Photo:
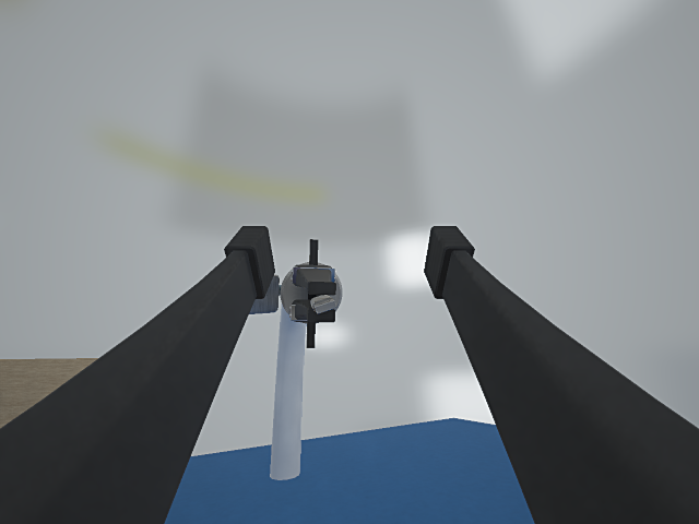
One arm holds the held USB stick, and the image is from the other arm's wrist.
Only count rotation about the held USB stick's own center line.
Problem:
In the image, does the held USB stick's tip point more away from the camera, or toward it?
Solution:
toward
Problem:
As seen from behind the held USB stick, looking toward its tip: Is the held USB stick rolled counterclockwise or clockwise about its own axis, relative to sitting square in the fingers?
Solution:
clockwise
